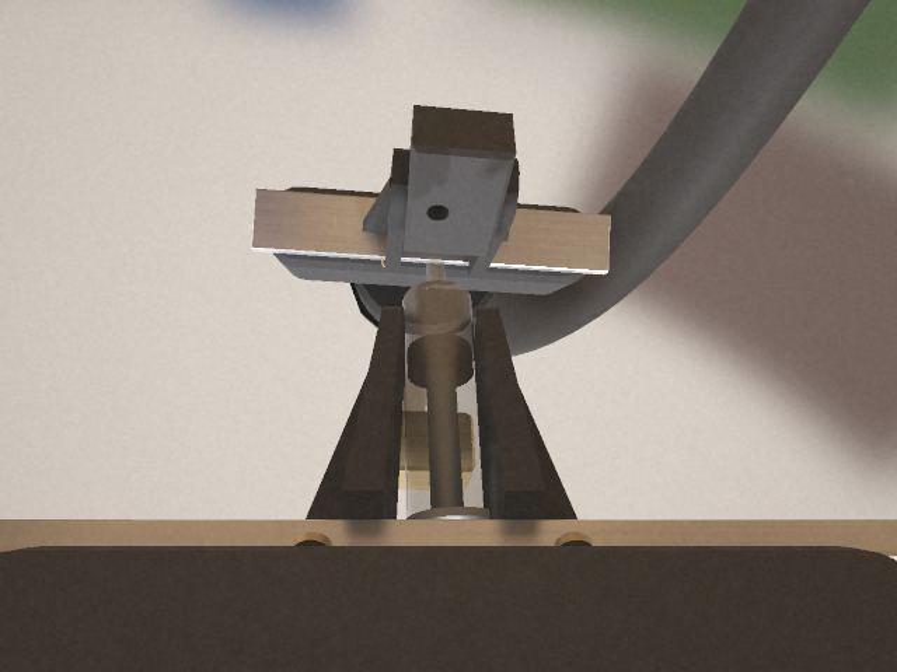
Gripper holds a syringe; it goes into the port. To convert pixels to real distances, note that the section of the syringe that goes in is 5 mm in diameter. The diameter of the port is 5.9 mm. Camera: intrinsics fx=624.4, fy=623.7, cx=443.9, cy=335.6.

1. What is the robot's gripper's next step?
Swing the syringe's rear end 2.4° left, pivoting on its tip. Shift the syringe 0.6 mm right and 1.2 mm farther from the camera. Then slide it straight in.
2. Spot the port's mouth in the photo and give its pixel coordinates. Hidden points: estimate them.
(437, 212)
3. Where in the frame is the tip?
(435, 261)
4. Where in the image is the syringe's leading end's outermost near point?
(435, 255)
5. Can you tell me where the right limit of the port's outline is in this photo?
(449, 213)
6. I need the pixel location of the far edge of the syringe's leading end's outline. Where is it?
(435, 266)
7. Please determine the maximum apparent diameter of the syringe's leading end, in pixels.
16
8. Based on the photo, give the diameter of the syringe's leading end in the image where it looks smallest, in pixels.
10
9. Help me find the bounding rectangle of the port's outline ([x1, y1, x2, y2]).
[426, 204, 449, 220]
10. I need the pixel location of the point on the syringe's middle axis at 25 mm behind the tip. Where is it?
(439, 347)
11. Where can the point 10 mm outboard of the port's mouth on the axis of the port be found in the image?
(437, 241)
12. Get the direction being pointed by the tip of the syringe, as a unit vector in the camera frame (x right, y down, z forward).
[-0.05, -0.84, 0.54]
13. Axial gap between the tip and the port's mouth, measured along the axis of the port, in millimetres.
17.5 mm
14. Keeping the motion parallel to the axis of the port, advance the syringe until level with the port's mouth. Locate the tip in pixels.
(435, 209)
